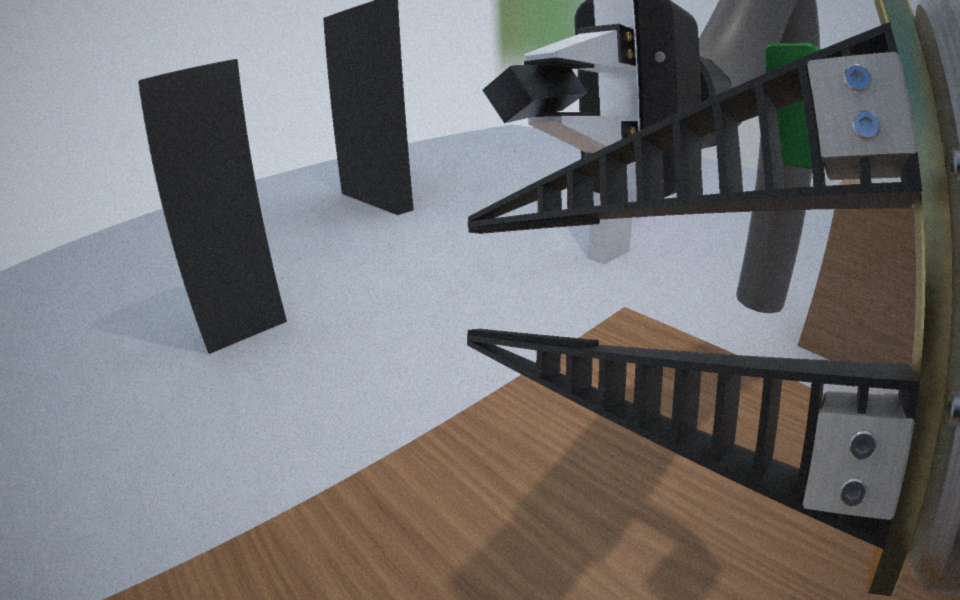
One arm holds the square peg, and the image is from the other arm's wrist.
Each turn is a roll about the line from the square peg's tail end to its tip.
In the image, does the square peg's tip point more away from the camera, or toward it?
toward

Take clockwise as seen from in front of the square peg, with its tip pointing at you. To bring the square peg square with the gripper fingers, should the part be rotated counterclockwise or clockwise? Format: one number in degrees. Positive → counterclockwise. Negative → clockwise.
-31

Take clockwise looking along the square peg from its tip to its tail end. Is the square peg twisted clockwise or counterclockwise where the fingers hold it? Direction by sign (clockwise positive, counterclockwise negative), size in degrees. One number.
-31

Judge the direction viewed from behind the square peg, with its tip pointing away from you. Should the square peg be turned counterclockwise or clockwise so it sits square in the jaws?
counterclockwise

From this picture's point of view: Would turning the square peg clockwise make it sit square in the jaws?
yes
